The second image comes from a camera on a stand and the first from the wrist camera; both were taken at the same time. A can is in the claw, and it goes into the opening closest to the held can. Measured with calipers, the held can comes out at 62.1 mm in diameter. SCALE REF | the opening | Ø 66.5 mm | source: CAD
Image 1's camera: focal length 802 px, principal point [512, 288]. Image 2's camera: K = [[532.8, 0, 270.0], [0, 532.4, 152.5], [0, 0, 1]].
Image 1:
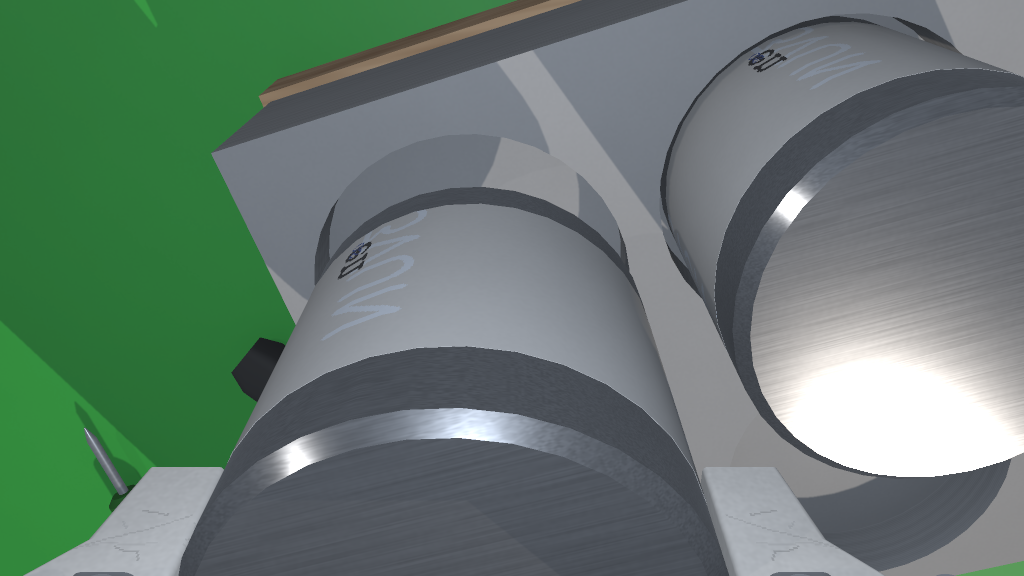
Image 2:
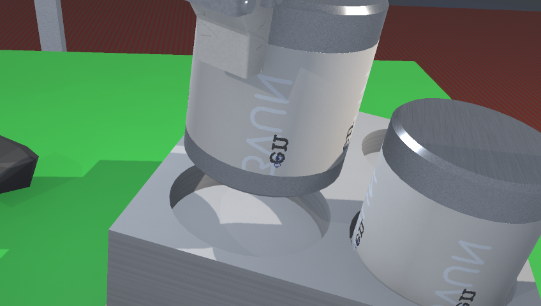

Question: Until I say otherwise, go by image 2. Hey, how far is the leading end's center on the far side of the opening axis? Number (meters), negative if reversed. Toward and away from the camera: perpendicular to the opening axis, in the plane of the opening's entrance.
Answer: 0.002

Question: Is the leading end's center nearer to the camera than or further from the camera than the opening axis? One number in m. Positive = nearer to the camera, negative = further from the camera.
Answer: -0.002
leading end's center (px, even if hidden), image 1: [478, 342]
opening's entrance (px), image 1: [472, 288]
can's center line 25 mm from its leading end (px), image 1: [472, 421]
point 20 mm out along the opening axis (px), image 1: [467, 335]
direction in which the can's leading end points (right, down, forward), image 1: [0.00, -0.44, 0.90]
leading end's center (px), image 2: [263, 153]
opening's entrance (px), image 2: [251, 201]
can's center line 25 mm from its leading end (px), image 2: [274, 95]
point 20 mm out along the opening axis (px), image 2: [259, 160]
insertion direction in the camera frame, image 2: [-0.17, 0.85, 0.51]
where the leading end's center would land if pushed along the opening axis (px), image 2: [254, 198]
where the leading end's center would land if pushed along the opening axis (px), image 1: [482, 288]
